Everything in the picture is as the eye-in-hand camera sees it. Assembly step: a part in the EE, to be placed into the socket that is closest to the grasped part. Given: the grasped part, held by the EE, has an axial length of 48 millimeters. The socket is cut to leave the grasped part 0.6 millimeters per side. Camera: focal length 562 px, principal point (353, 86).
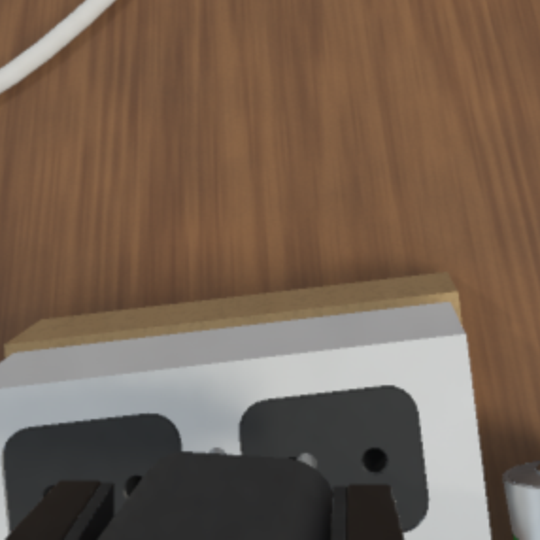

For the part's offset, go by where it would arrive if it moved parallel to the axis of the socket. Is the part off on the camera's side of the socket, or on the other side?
the camera's side

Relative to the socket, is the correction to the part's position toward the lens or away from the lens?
Away from the lens

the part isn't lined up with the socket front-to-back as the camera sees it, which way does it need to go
back, away from the camera

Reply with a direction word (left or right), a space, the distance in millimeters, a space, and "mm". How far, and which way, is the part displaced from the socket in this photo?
left 15.7 mm

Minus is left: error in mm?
-15.7 mm

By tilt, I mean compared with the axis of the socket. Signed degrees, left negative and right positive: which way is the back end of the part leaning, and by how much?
-5°

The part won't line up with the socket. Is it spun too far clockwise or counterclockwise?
It's spun 7° too far clockwise.

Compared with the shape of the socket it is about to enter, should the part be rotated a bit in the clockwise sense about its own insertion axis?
No
